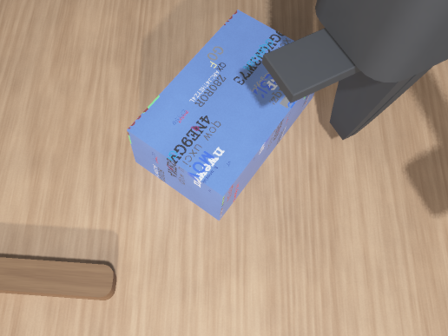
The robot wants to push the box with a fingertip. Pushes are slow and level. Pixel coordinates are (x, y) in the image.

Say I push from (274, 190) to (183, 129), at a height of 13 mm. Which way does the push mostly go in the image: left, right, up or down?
left

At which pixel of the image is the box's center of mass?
(228, 112)

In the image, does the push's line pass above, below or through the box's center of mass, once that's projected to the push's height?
Below it

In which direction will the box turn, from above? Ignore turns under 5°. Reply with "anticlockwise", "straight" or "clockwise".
clockwise
